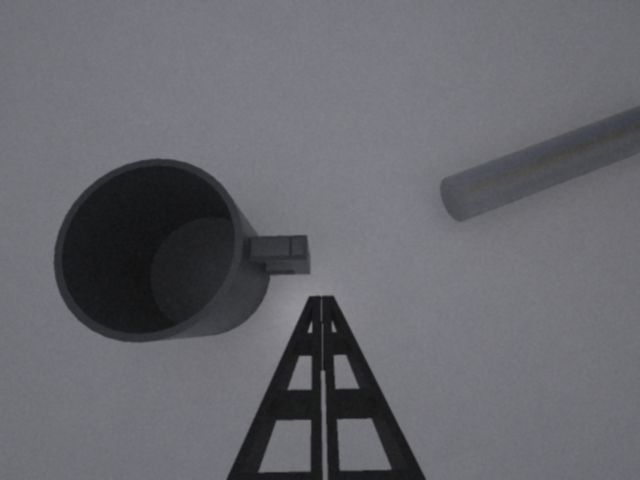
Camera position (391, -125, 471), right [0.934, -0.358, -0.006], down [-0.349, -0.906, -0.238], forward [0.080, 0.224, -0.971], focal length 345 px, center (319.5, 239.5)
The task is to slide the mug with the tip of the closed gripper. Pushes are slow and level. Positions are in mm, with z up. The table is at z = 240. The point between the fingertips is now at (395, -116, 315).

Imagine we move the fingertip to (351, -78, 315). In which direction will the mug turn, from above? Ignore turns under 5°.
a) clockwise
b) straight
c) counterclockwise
b

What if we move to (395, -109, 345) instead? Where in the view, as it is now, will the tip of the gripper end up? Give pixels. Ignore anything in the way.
(315, 279)

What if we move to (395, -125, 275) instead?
(327, 322)

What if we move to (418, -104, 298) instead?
(356, 265)

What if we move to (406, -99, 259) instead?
(330, 275)

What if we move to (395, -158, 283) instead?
(351, 385)

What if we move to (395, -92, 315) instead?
(303, 253)

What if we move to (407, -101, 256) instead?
(331, 278)

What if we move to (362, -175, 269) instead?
(305, 434)
